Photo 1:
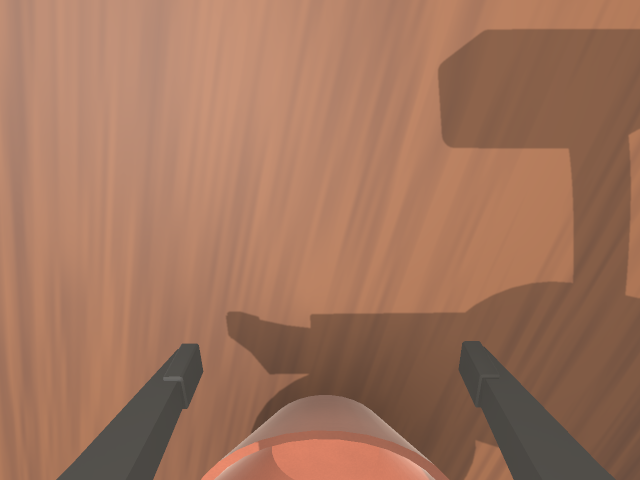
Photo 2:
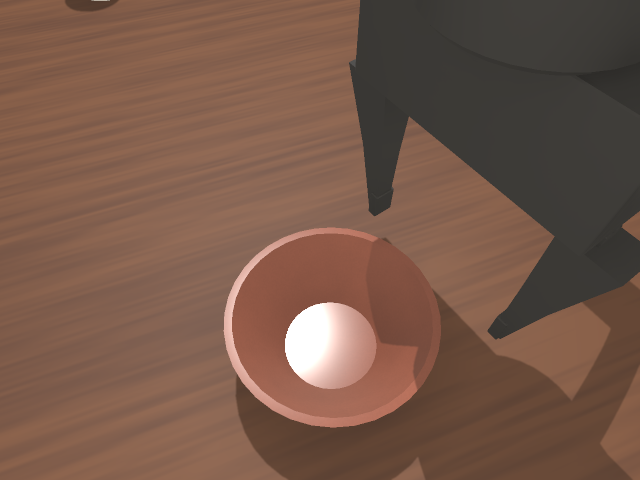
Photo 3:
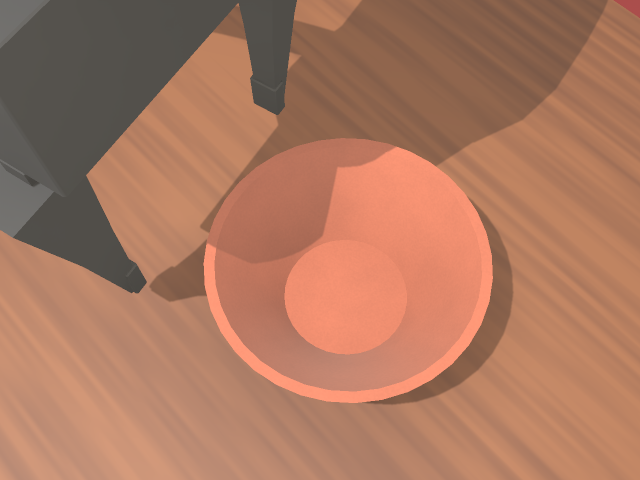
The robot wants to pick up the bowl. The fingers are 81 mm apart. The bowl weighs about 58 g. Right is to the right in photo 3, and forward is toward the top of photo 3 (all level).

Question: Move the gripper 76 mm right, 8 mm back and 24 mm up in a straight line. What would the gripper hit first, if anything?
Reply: The bowl
